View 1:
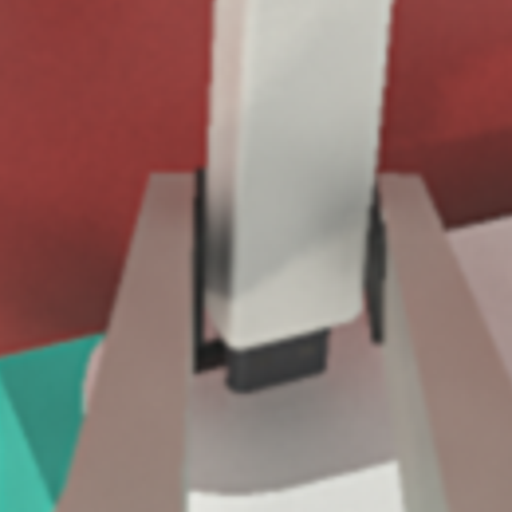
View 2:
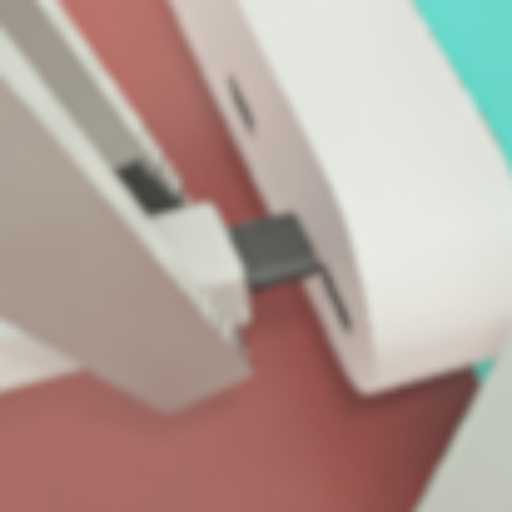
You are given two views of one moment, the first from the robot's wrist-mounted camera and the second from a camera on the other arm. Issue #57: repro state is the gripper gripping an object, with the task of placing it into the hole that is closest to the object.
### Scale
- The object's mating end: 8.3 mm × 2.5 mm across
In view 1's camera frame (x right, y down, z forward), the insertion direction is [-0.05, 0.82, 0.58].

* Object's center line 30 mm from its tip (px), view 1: [298, 67]
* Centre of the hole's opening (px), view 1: [219, 352]
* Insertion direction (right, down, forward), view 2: [0.89, -0.23, 0.39]
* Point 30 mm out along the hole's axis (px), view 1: [236, 48]
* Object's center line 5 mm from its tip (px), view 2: [252, 256]
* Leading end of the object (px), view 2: [307, 242]
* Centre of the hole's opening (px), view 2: [335, 299]
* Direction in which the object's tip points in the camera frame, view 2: [0.89, -0.23, 0.39]
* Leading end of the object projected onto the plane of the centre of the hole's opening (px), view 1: [275, 390]

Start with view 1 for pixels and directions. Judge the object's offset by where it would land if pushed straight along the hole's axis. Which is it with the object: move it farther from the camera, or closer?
Move it farther from the camera, 3.7 mm.

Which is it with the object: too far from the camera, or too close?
Too close to the camera, 3.7 mm.

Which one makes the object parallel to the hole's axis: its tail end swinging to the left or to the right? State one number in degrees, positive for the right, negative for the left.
0.0
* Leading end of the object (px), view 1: [276, 376]

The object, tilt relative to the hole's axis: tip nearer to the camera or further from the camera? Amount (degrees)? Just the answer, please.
0.0°

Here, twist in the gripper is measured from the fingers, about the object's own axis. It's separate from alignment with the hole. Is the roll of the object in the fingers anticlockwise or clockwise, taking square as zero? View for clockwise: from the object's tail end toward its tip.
Anticlockwise
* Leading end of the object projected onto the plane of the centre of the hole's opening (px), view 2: [323, 238]

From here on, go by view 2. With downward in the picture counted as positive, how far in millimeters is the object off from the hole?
-5.6 mm

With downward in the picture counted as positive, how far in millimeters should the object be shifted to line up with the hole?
+5.6 mm

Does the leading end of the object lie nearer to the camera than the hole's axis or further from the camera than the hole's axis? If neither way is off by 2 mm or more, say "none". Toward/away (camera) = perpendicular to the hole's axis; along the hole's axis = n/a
none
